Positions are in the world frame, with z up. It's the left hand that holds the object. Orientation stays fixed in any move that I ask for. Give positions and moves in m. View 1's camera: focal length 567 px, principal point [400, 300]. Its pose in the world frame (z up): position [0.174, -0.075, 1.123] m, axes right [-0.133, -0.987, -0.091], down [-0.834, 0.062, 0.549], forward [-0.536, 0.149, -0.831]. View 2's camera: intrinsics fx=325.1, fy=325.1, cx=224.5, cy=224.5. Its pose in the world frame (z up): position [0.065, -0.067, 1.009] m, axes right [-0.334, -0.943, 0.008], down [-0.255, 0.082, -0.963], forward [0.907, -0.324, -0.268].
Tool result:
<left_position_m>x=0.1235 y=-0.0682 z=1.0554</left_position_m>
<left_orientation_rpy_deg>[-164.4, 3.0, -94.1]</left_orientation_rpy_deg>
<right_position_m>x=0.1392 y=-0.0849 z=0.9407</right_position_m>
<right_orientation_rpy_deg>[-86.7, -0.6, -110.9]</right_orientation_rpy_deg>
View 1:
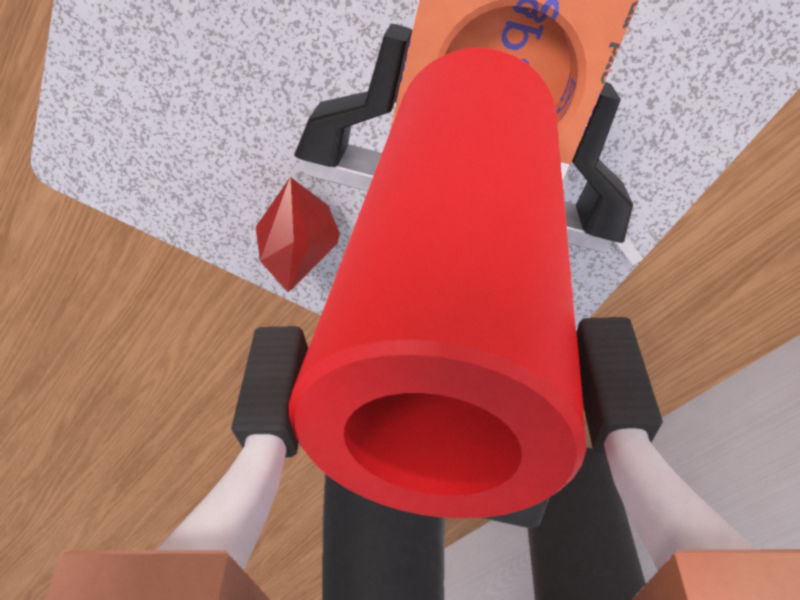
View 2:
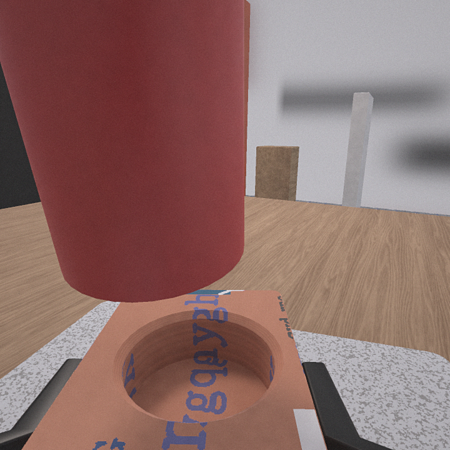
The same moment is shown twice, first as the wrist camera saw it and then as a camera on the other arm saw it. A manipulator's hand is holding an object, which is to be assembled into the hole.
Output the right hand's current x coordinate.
0.1392 m
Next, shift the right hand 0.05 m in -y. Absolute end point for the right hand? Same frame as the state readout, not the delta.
x=0.1392 y=-0.1349 z=0.9407
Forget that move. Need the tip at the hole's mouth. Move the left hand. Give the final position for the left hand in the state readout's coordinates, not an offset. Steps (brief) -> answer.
Now at x=0.1235 y=-0.0682 z=1.0554
Move by x=0.0025 y=-0.0098 z=-0.0311
x: 0.1235 + 0.0025 = 0.1260
y: -0.0682 - 0.0098 = -0.0780
z: 1.0554 - 0.0311 = 1.0243
So: x=0.1260 y=-0.0780 z=1.0243
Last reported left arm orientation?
[-164.4, 3.0, -94.1]
